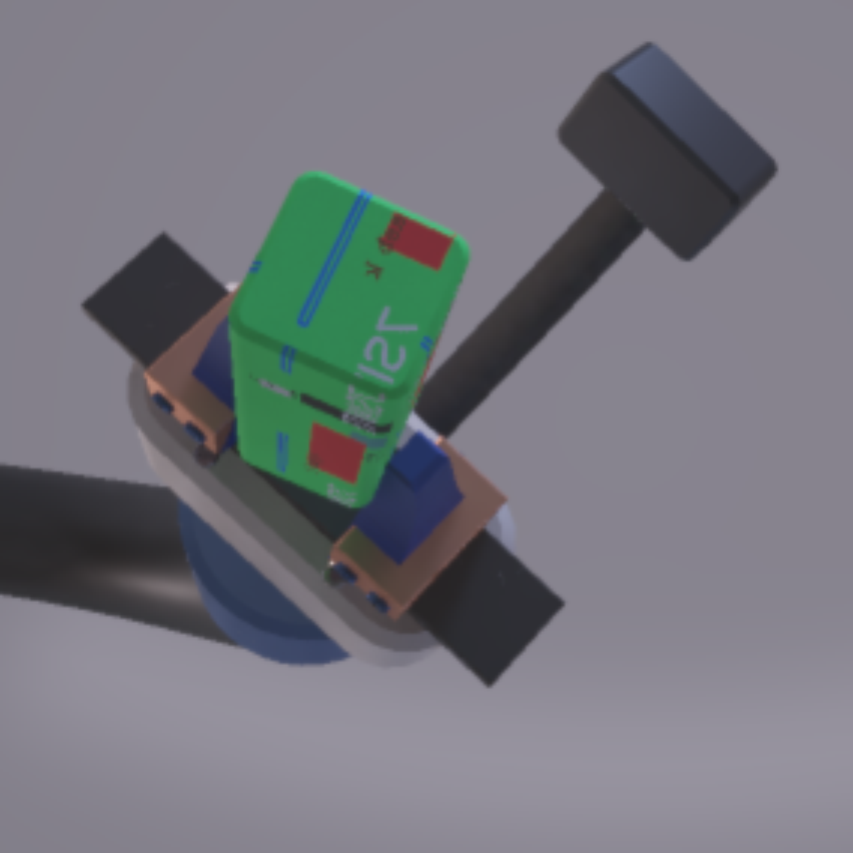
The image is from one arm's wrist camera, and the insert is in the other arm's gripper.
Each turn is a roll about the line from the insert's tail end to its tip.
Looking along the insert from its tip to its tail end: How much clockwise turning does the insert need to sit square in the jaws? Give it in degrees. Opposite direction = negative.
+20
